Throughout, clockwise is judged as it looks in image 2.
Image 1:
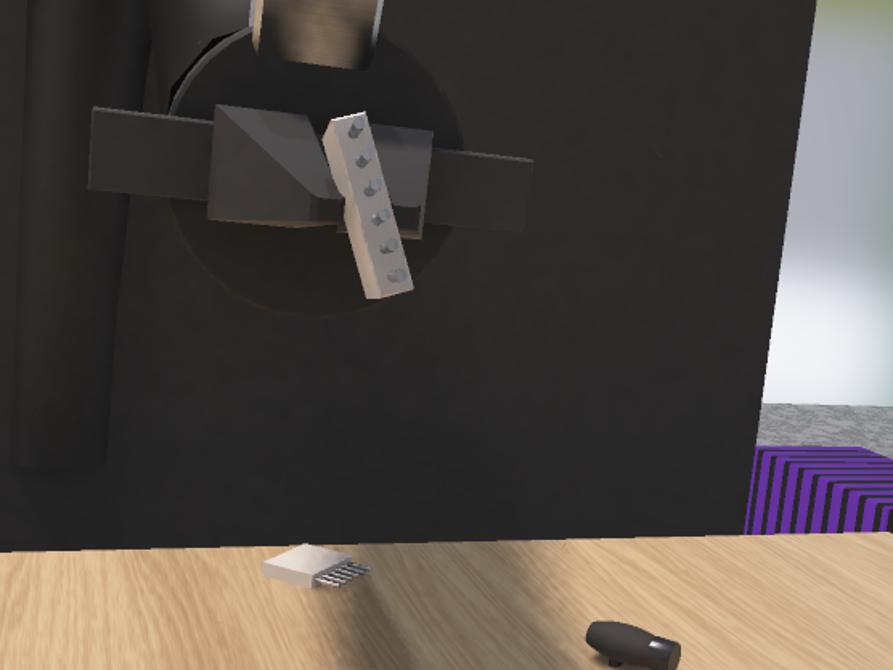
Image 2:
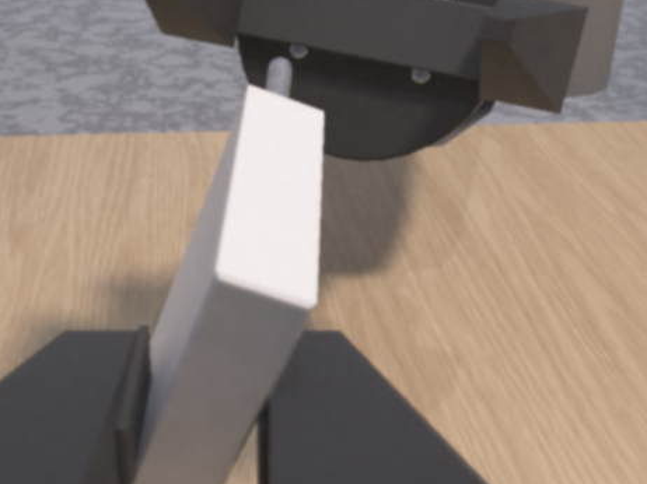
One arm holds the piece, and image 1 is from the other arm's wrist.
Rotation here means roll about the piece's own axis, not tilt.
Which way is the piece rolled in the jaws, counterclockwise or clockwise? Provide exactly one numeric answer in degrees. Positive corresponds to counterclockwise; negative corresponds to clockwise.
-19.6
